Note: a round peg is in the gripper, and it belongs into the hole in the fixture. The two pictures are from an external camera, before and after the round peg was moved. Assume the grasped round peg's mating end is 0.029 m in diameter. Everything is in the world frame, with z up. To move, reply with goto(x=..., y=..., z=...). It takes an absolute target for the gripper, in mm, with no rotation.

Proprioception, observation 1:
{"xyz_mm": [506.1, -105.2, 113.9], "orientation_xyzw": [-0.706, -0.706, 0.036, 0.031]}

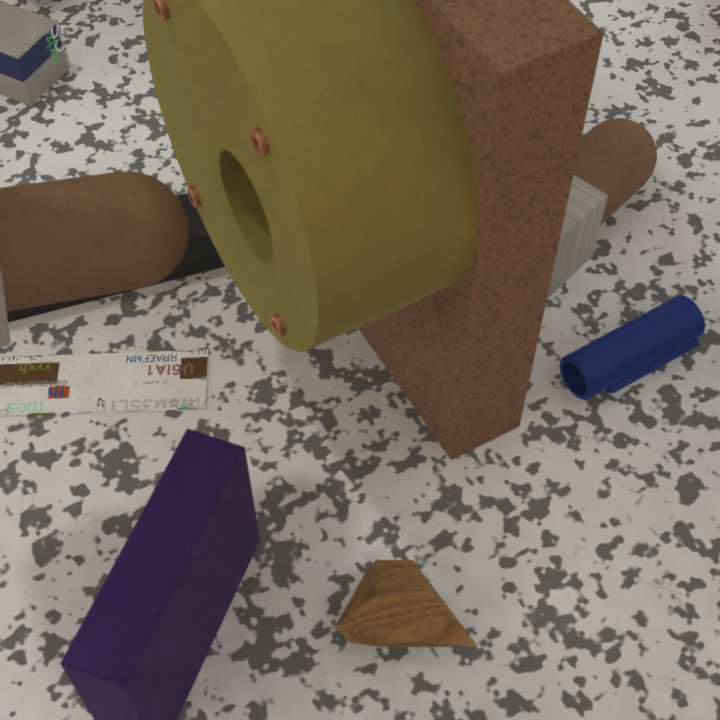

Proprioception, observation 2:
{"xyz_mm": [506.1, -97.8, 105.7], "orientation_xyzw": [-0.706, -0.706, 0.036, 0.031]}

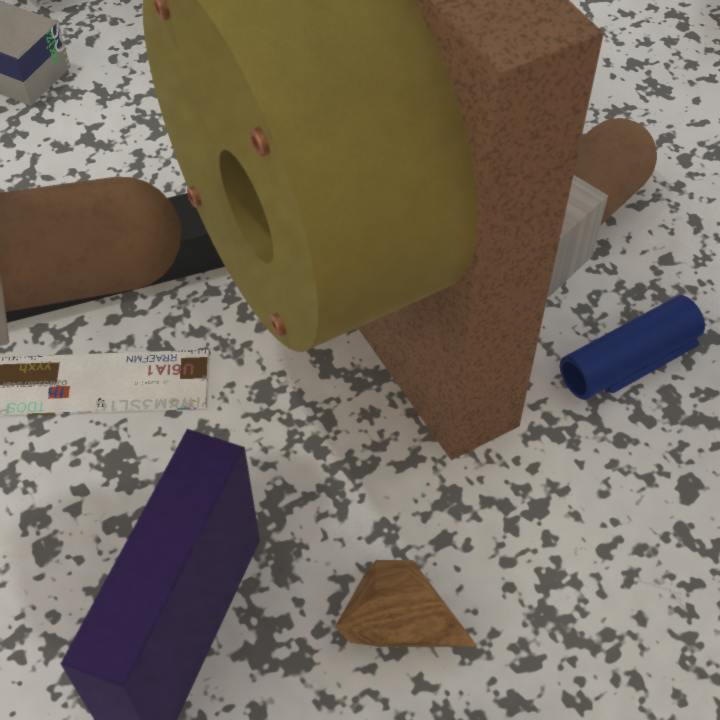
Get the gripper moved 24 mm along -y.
goto(x=506.1, y=-121.8, z=105.7)
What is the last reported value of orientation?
[-0.706, -0.706, 0.036, 0.031]
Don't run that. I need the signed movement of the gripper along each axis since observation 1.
[0.0, 7.4, -8.2]
